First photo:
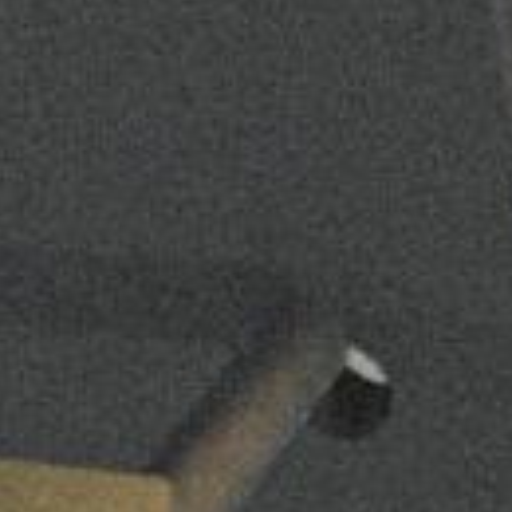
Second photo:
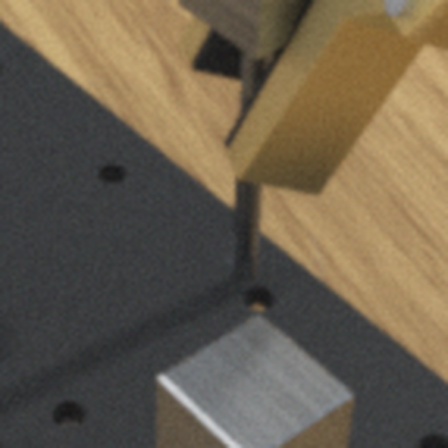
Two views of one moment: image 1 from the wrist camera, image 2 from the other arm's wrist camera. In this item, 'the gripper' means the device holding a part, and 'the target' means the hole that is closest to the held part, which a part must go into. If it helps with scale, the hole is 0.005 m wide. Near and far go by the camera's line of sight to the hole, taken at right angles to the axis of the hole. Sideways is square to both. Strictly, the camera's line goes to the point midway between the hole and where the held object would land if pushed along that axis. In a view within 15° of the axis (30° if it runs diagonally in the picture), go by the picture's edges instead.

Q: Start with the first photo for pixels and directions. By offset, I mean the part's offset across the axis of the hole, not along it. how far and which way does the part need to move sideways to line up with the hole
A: 2.6 mm right
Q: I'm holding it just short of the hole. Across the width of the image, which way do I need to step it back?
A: To the right.
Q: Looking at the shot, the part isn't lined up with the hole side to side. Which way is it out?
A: Left
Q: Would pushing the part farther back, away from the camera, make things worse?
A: No
